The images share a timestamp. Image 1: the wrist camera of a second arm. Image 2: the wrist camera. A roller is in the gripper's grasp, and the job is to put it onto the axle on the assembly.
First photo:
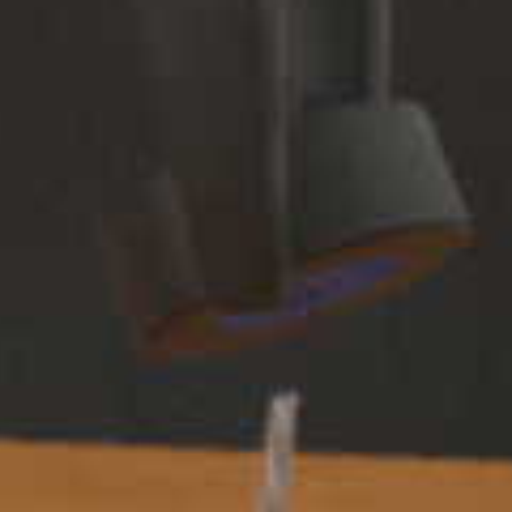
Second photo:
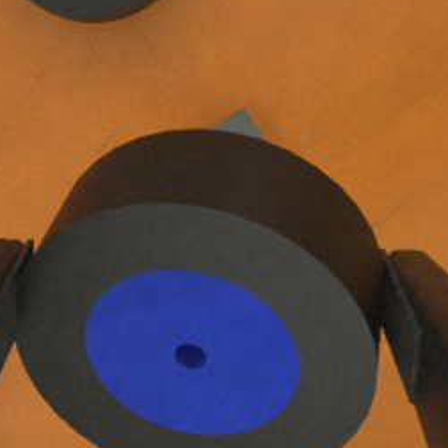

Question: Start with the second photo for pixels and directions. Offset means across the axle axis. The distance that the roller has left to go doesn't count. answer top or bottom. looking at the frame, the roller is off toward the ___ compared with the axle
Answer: top
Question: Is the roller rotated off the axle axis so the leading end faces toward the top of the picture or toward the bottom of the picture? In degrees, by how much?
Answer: Up, 30°
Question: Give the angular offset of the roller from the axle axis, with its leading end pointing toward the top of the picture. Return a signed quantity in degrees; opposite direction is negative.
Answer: 30
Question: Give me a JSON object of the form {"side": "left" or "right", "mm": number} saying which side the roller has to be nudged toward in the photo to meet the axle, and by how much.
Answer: {"side": "right", "mm": 1}
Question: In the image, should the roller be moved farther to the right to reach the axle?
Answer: Yes
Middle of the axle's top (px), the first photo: (284, 393)
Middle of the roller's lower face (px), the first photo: (307, 297)
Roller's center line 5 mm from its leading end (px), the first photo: (293, 261)
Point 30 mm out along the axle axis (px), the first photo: (313, 158)
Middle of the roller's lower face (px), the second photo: (218, 267)
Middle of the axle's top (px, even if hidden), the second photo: (226, 261)
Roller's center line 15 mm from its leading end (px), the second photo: (193, 347)
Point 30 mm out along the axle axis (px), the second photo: (230, 301)
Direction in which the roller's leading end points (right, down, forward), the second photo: [0.17, -0.47, 0.87]
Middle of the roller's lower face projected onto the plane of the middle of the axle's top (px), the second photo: (217, 254)
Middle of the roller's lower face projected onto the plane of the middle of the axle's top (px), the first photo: (295, 393)
